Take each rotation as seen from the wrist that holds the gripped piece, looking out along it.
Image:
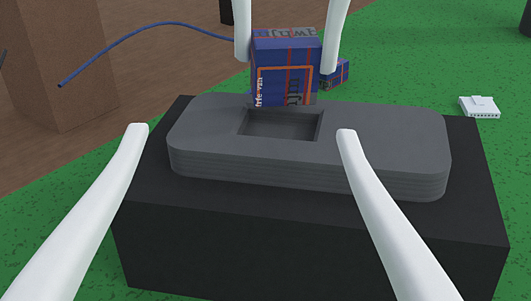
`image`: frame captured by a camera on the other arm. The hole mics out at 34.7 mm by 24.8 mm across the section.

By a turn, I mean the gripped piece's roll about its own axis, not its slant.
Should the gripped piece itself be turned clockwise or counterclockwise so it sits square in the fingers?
clockwise

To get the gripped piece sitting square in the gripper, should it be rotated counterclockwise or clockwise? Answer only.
clockwise
